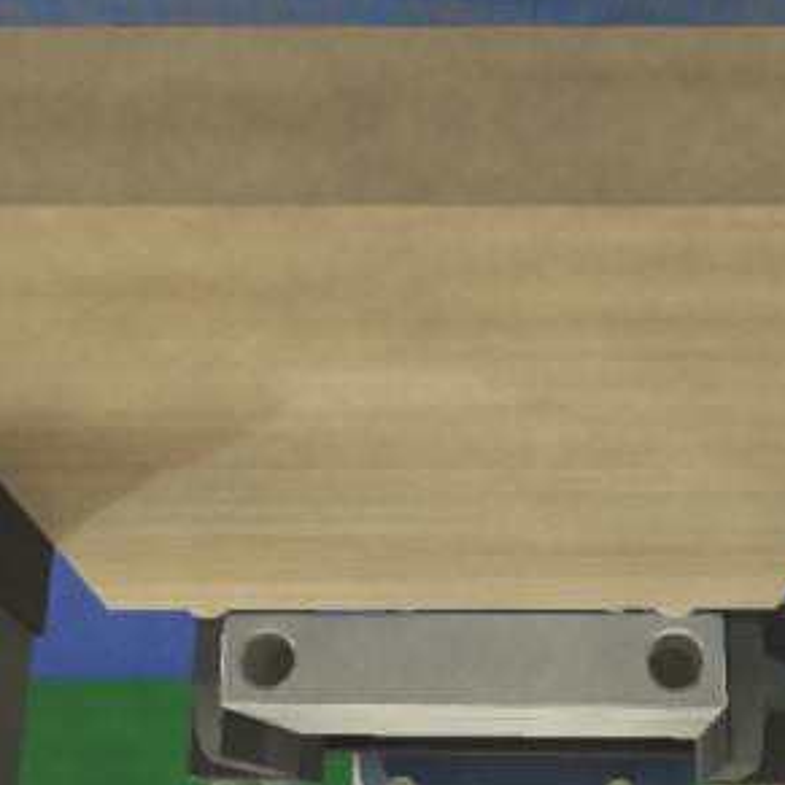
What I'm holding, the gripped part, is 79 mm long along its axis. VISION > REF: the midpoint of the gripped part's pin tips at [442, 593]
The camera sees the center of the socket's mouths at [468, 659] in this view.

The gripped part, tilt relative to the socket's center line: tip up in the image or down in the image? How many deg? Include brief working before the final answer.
Tip at [442, 593]
50 mm back along its center line: [441, 383]
If it were straight, that would be at [353, 461]
The difference has a component of 78.7 px up in the image
At about 14.89 px/mm, that's 78.7 / 14.89 = 5.3 mm
Its rear end leans asin(5.3 / 50) = 6° that way, so its tip points down in the image
=> 6° down
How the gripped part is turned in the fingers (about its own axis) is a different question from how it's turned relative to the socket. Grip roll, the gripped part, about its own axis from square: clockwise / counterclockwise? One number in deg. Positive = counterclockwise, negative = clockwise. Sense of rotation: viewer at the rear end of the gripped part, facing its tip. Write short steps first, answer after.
Across its tip, its midline runs from [185, 594] to [698, 593]
Square in the fingers, that would run from [185, 594] to [698, 593]
So it's rolled about 0°
=> 0
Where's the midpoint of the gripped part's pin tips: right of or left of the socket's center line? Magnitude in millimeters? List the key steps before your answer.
Tip at [442, 593], socket at [468, 659]
Gap along the axis ≈ 19.3 mm
Pushed straight in, it lands at [461, 623]
Its miss has a component of 6.5 px left
Scale that way ≈ 8.97 px/mm
Offset = 6.5 / 8.97 = 0.7 mm
=> 0.7 mm left
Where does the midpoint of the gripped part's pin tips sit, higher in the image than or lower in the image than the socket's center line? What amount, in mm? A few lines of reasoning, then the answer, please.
Tip at [442, 593], socket at [468, 659]
Gap along the axis ≈ 19.3 mm
Pushed straight in, it lands at [461, 623]
Its miss has a component of 36.9 px up in the image
Scale that way ≈ 8.99 px/mm
Offset = 36.9 / 8.99 = 4.1 mm
=> 4.1 mm higher
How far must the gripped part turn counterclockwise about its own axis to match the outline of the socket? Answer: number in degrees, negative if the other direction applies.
-1
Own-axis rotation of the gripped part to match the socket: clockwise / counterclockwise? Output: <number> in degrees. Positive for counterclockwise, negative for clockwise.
-1
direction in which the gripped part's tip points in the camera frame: [-0.01, 0.36, 0.93]
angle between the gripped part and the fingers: 90°
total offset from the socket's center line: 4.2 mm
